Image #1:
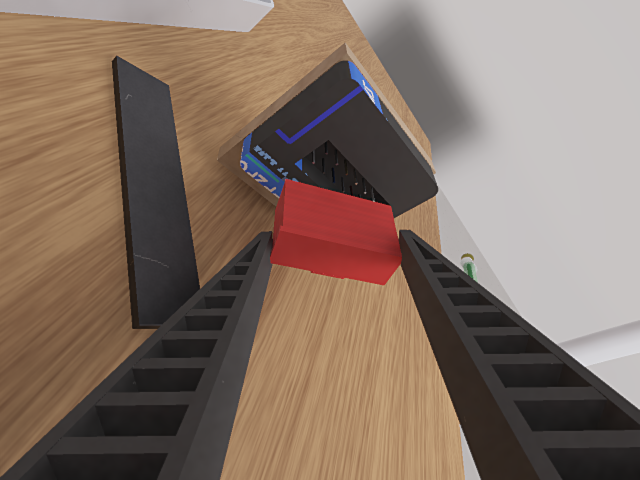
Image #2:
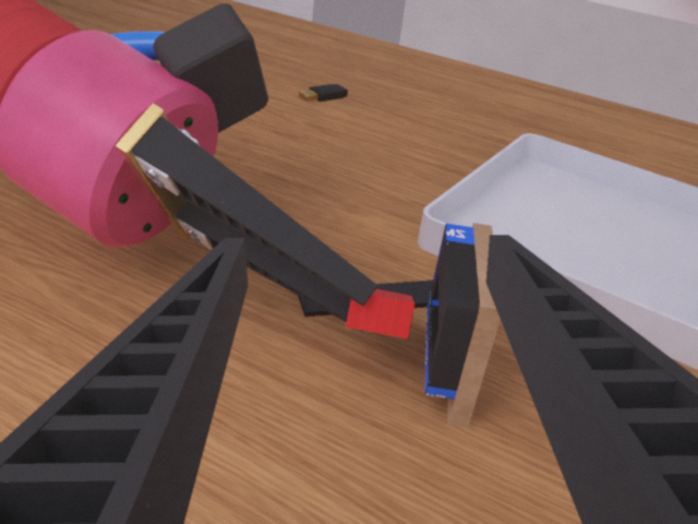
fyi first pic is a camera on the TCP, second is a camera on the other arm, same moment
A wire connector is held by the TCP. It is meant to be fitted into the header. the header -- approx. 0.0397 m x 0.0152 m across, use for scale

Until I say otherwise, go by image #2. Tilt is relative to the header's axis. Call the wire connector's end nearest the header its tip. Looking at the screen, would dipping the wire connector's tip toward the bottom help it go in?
No
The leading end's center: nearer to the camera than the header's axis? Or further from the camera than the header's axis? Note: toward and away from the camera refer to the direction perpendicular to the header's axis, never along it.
Further
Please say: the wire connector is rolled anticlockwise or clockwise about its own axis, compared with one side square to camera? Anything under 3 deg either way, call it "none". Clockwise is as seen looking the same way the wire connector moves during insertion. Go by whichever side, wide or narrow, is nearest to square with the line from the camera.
Clockwise
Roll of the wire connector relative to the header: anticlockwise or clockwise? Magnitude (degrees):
32 deg anticlockwise
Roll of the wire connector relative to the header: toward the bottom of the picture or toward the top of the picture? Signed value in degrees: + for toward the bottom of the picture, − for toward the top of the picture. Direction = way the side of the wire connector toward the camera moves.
-32
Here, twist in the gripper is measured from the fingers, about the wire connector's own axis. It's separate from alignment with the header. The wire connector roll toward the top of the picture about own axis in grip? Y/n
No
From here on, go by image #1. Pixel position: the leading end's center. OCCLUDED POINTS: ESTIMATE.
(333, 207)
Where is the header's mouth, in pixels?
(345, 185)
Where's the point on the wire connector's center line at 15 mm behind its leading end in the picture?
(335, 237)
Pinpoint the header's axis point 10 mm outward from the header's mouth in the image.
(347, 204)
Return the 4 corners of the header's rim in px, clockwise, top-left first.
(294, 163), (328, 139), (390, 205), (359, 222)
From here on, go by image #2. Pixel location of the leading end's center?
(410, 316)
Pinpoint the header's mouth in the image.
(435, 313)
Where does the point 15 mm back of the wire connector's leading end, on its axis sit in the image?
(375, 309)
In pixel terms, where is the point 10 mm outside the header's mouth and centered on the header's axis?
(411, 309)
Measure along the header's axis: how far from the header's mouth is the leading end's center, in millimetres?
9.9 mm
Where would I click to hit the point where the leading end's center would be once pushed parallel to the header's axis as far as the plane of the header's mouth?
(433, 319)
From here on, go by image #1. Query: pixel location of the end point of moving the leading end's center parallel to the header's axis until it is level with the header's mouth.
(331, 189)
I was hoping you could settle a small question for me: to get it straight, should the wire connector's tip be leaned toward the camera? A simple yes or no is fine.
Yes
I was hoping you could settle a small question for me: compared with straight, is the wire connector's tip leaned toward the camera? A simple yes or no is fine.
No
